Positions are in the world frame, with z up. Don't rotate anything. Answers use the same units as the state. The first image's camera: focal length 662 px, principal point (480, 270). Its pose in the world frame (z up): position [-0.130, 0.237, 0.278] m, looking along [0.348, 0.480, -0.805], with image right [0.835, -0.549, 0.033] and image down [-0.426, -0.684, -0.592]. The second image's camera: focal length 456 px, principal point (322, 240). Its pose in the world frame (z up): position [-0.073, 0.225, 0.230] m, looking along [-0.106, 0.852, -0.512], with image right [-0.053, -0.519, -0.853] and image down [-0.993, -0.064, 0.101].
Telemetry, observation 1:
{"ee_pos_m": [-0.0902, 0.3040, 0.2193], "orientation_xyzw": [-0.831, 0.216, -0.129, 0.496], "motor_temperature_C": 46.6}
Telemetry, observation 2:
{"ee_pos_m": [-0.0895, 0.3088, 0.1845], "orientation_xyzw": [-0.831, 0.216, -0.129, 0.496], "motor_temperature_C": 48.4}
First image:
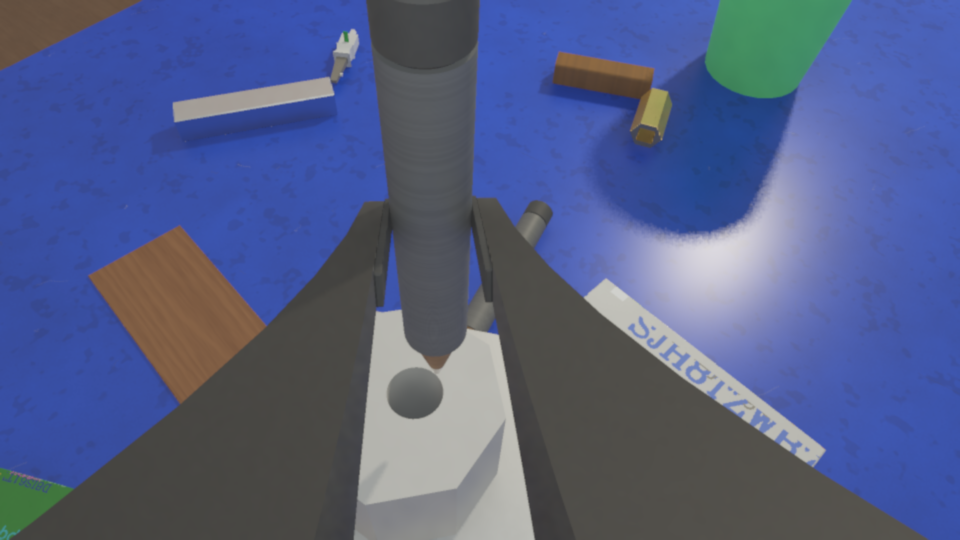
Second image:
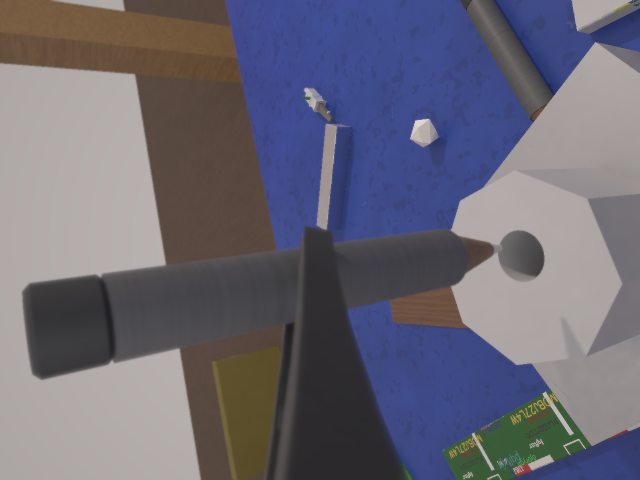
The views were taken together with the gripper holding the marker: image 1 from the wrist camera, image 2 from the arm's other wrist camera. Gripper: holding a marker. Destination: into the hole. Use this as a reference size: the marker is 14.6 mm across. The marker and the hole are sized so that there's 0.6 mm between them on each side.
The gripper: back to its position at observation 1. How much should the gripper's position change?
[-0.0007, -0.0048, 0.0348]
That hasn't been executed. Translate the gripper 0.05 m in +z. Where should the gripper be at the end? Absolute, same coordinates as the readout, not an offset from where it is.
[-0.0895, 0.3088, 0.2345]
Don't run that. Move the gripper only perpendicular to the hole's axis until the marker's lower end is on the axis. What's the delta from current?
[-0.0047, 0.0047, 0.0000]
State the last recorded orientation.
[-0.831, 0.216, -0.129, 0.496]
